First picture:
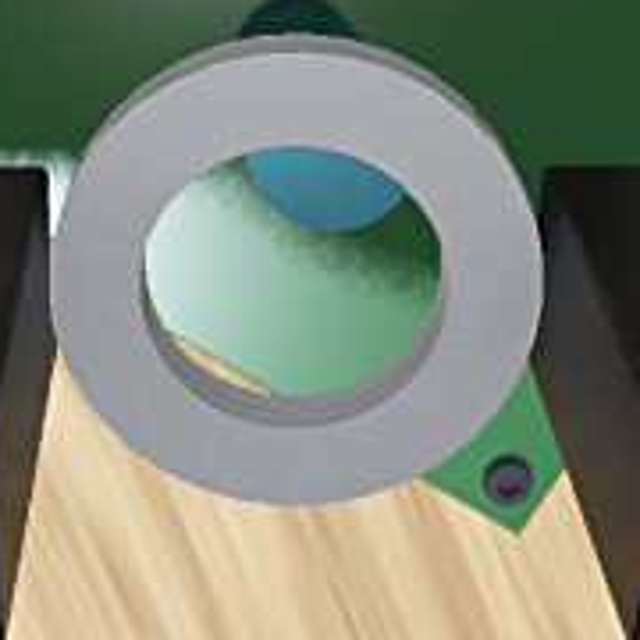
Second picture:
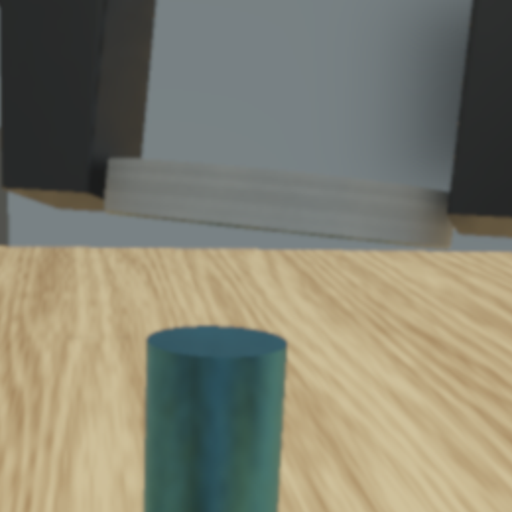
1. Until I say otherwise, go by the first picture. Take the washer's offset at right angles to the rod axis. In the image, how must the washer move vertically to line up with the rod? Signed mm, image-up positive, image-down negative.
+6.7 mm

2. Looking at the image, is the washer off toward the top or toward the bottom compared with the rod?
It's off toward the bottom of the image.

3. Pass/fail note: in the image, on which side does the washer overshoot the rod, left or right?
Left

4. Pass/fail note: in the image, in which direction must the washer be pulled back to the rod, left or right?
Right

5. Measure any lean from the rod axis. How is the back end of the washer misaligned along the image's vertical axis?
Tilted down

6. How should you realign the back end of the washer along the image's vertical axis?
Tilt it up

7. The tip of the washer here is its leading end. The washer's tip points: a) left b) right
b
